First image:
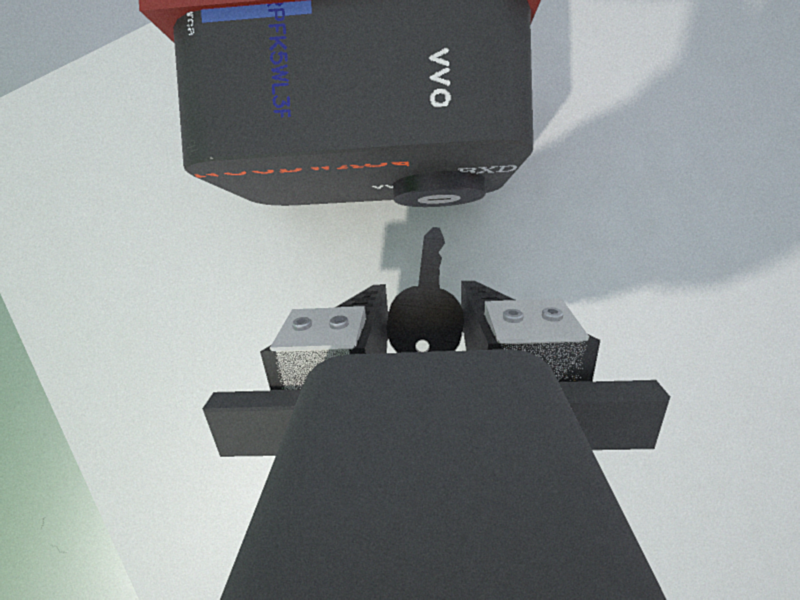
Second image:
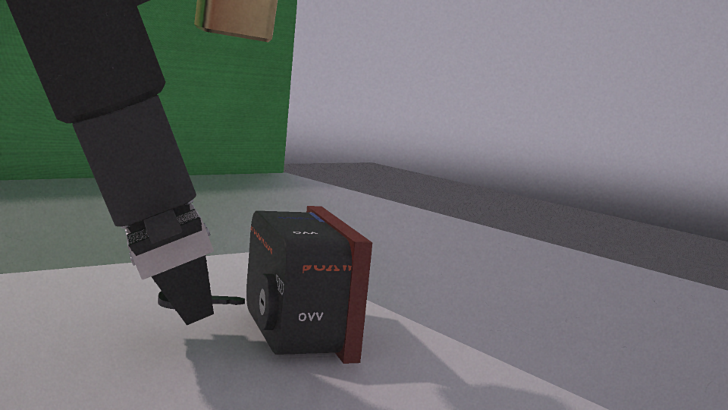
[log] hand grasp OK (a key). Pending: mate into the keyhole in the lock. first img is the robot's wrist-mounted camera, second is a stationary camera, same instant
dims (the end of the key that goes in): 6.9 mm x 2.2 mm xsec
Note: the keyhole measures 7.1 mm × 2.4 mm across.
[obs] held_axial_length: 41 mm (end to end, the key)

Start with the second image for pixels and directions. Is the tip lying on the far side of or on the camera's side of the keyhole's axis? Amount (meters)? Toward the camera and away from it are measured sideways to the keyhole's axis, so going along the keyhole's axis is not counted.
Far side, 0.001 m

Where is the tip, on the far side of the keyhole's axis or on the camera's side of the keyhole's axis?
Far side

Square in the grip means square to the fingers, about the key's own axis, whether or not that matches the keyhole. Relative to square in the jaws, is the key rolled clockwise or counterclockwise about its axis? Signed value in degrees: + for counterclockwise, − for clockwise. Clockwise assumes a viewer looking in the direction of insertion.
0

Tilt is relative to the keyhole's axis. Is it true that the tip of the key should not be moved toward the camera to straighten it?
Yes

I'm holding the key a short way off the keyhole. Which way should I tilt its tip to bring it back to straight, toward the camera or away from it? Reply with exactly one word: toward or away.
away

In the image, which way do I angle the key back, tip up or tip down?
Tip up

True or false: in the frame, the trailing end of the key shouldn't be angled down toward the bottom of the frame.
False

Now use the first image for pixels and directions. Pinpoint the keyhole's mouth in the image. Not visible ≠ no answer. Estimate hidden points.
(439, 199)

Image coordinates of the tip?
(436, 227)

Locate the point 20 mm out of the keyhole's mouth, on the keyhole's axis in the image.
(441, 265)

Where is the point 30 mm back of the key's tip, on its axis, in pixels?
(424, 324)

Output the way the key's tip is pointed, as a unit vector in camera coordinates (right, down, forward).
[0.11, -0.99, -0.06]

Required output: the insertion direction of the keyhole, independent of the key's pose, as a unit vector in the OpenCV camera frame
[-0.04, -1.00, -0.06]

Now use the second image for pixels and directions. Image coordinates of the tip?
(244, 301)

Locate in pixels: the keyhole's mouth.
(262, 301)

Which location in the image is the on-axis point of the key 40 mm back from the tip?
(160, 297)

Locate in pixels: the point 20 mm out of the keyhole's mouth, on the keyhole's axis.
(221, 302)

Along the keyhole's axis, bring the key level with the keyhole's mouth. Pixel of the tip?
(261, 301)

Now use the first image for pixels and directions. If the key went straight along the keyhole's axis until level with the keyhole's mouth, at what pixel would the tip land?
(435, 199)
